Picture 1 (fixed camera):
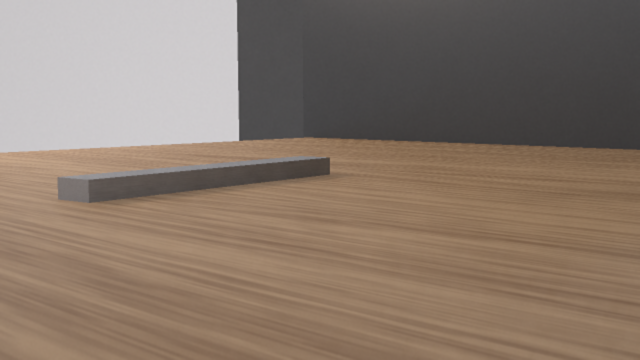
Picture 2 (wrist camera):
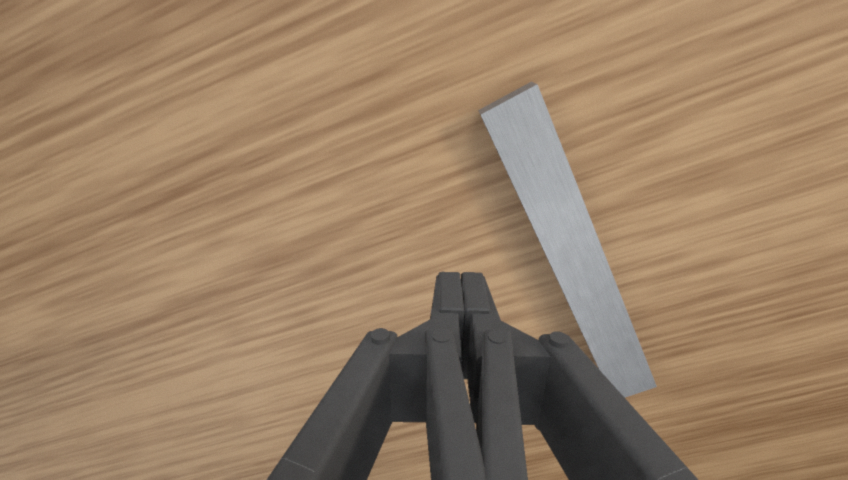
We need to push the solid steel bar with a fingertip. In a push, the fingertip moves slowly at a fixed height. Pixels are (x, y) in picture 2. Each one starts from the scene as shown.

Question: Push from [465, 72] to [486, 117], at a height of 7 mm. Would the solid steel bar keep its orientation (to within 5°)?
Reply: Yes.

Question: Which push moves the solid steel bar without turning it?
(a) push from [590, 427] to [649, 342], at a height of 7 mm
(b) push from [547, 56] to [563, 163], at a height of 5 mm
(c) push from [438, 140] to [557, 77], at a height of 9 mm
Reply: (b)

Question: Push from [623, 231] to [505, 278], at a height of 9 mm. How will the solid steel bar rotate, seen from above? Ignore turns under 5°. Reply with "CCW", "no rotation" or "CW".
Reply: CCW
